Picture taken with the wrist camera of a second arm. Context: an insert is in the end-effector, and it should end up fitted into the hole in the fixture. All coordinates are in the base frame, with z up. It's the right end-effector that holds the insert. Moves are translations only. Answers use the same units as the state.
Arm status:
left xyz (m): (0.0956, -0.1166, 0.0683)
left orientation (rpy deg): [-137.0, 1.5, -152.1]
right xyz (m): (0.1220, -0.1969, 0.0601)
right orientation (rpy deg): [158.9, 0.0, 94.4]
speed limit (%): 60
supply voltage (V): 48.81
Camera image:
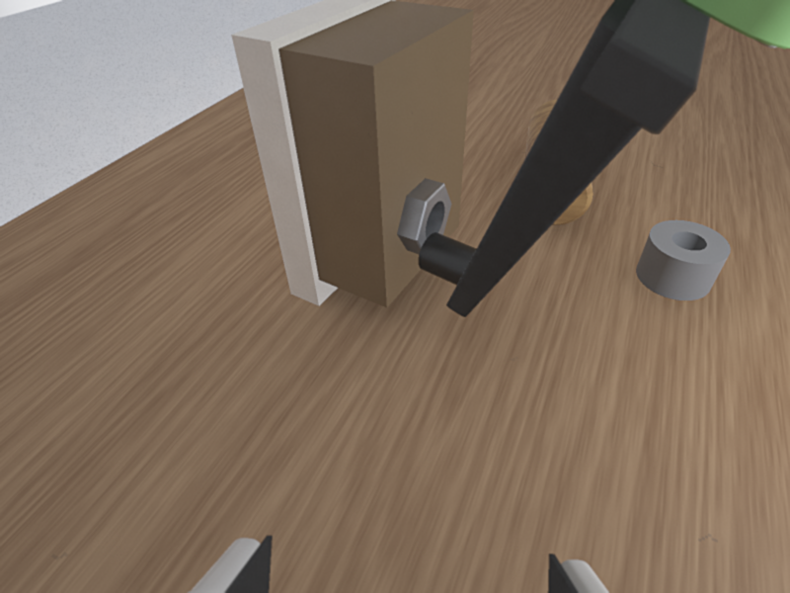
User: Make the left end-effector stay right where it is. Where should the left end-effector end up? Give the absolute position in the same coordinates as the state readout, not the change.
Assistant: (0.0956, -0.1166, 0.0683)
